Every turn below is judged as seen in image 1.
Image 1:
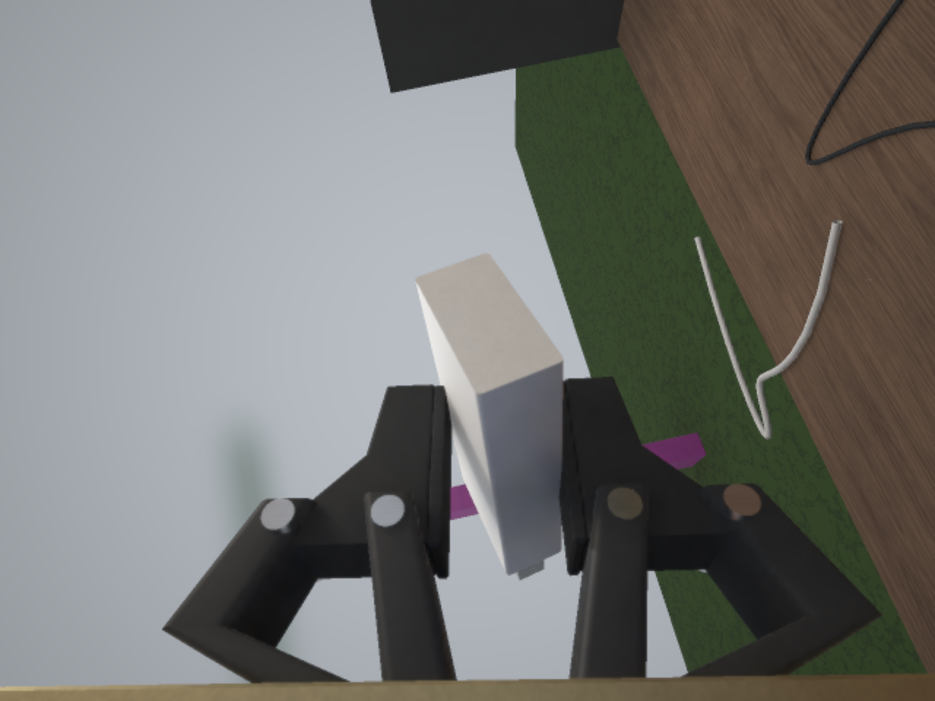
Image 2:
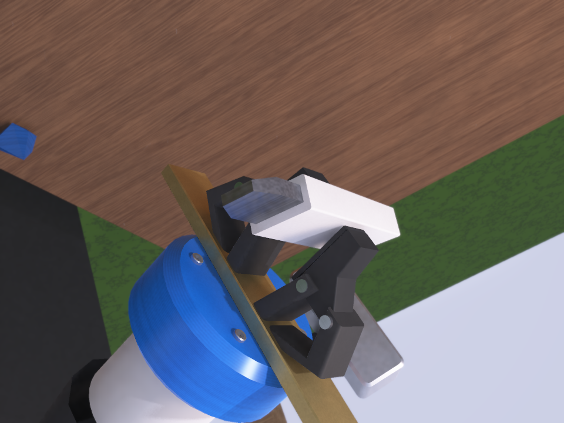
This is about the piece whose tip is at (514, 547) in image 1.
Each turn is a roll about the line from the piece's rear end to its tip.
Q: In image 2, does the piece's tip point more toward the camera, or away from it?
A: toward

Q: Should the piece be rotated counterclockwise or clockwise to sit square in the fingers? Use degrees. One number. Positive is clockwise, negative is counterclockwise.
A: +22.1

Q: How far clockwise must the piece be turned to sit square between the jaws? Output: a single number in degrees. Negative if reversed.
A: +22.1
